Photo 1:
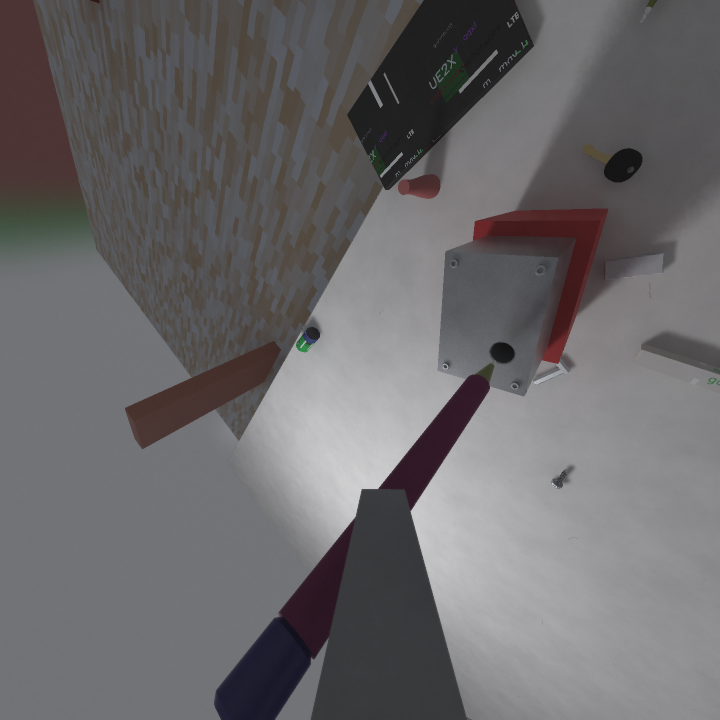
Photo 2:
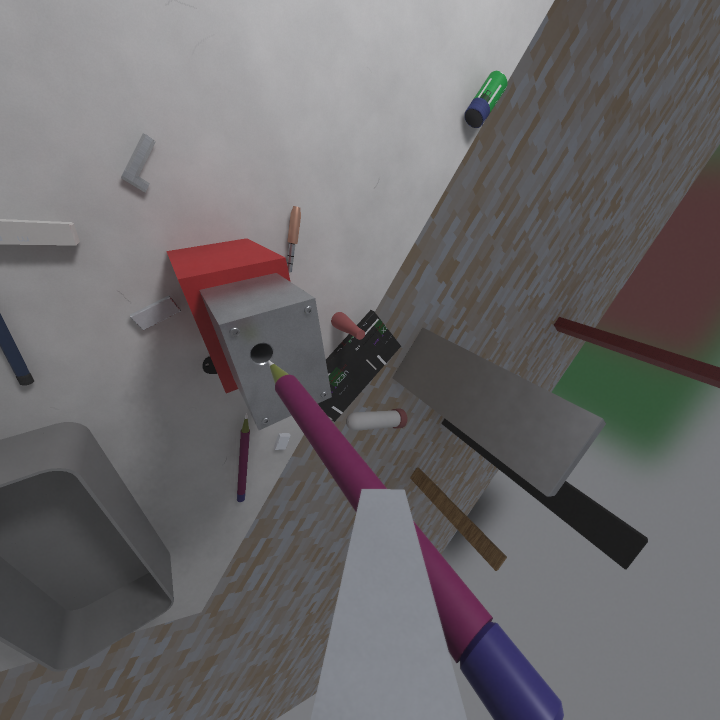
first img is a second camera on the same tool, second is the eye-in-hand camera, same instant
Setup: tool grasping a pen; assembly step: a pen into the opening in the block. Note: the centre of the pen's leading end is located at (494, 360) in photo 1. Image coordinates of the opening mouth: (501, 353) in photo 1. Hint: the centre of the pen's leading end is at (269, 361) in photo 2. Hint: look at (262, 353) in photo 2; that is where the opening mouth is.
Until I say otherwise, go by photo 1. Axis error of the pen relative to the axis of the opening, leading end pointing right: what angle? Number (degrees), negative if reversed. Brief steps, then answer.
Leading end at (494, 360)
50 mm back along its center line: (455, 415)
If it were straight, that would be at (455, 414)
The difference has a component of 0.0 px right
At about 2.65 px/mm, that's 0.0 / 2.65 = 0.0 mm
Its tail end leans asin(0.0 / 50) = 0° that way
=> 0
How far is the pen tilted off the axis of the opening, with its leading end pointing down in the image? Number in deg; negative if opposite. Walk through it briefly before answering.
Leading end at (494, 360)
50 mm back along its center line: (455, 415)
If it were straight, that would be at (455, 414)
The difference has a component of 0.8 px down in the image
At about 1.97 px/mm, that's 0.8 / 1.97 = 0.4 mm
Its tail end leans asin(0.4 / 50) = 0° that way
=> 0
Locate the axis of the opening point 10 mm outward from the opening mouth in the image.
(496, 361)
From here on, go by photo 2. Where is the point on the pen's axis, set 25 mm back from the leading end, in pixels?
(286, 384)
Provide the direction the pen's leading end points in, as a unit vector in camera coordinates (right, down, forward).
[-0.56, -0.42, 0.71]
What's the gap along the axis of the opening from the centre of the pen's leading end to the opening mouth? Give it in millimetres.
10.1 mm
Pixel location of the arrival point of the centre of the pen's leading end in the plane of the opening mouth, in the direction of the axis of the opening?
(263, 353)
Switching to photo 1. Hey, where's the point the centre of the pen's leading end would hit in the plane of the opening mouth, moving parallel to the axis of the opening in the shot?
(500, 352)
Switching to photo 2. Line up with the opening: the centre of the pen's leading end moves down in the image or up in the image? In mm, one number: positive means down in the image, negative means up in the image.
0.0
